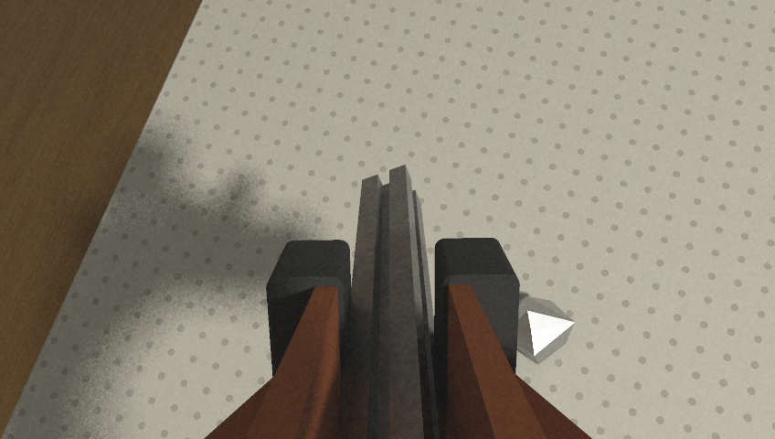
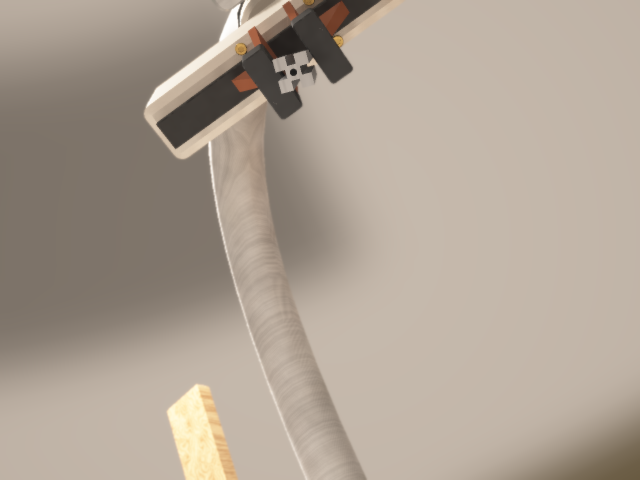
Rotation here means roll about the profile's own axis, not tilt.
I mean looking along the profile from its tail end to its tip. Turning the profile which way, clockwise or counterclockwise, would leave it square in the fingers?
clockwise
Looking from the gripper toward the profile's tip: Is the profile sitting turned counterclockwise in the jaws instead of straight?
yes
